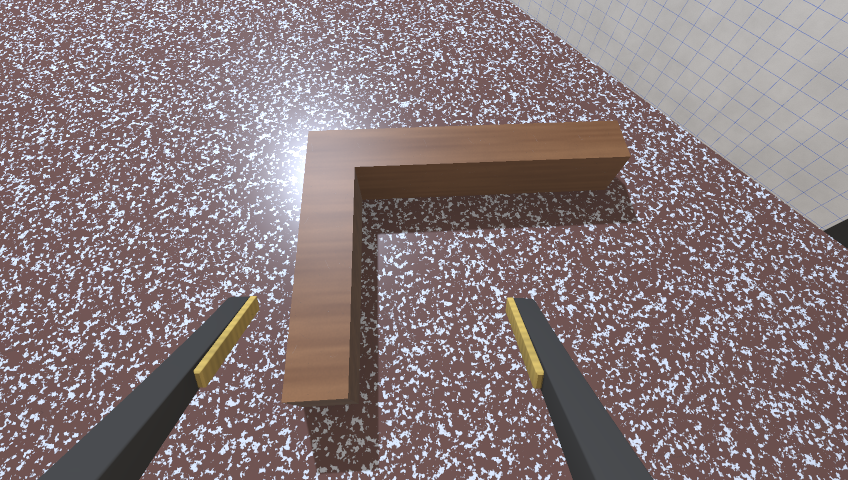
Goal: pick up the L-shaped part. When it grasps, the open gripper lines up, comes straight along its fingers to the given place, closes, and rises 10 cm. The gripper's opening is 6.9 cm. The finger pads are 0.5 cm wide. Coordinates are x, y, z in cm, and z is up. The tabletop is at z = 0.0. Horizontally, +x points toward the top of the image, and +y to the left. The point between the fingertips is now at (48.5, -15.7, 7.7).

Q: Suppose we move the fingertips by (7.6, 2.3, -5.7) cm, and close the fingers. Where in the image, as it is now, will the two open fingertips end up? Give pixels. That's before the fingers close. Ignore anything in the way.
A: (283, 188) and (421, 190)

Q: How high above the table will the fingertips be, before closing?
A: 2.0 cm

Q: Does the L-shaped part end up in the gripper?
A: Yes.
